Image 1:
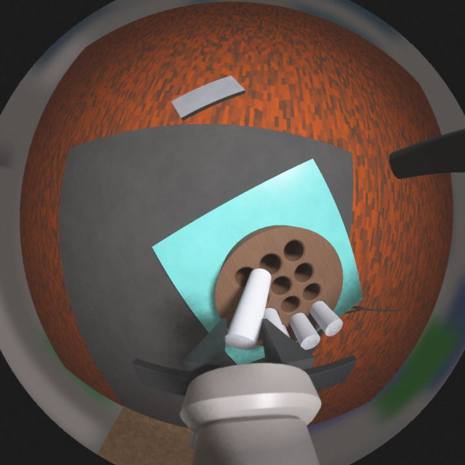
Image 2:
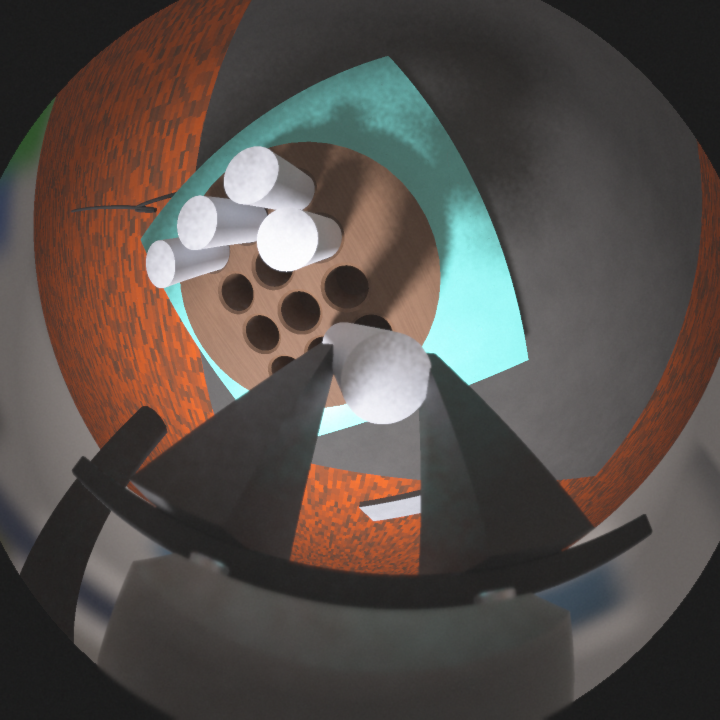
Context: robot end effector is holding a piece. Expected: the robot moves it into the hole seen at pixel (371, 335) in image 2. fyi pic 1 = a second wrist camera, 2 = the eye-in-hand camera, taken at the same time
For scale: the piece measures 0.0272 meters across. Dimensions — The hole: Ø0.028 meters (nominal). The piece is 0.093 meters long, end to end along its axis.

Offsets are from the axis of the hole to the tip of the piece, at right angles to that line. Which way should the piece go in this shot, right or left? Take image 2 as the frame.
It should go right.
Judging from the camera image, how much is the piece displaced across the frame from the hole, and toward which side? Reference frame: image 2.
16 mm toward the left
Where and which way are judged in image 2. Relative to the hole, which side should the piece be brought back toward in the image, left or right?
Right
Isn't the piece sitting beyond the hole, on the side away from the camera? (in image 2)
Yes
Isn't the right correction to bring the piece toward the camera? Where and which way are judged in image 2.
Yes
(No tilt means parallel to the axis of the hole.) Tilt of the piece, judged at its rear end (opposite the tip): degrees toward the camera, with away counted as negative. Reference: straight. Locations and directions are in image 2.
22°
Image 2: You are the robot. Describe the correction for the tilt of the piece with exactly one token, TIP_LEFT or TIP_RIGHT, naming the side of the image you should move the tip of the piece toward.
TIP_RIGHT
